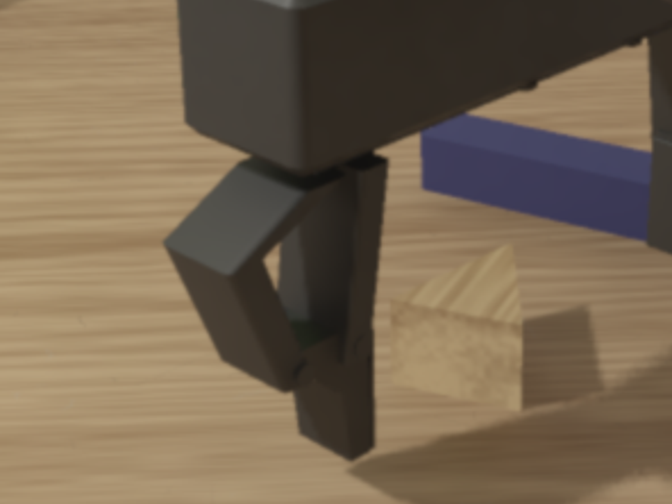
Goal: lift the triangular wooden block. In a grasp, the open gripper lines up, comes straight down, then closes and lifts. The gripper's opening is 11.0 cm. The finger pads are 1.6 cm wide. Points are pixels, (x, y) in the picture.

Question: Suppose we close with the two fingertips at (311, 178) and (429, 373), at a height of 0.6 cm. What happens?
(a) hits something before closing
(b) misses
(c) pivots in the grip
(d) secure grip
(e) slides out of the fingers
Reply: a
